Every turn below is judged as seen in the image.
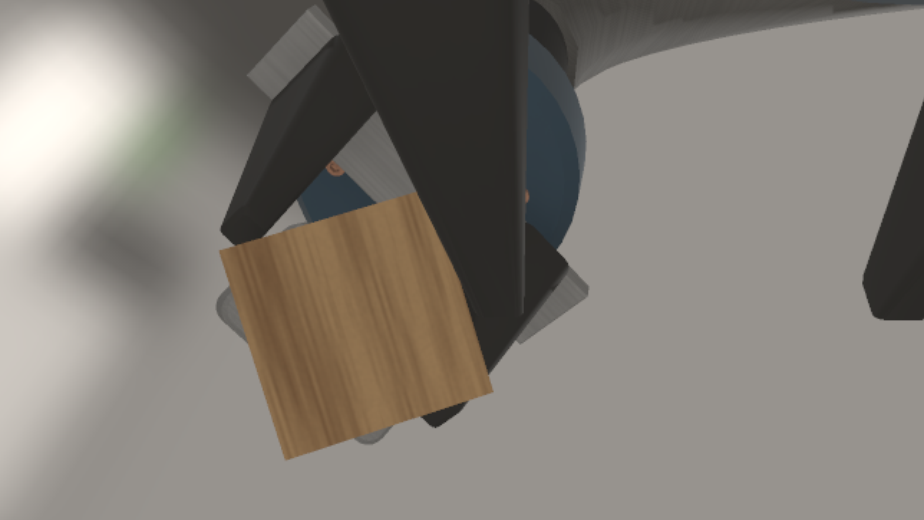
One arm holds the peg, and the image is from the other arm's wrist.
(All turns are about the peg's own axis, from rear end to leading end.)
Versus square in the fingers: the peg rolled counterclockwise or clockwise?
Clockwise
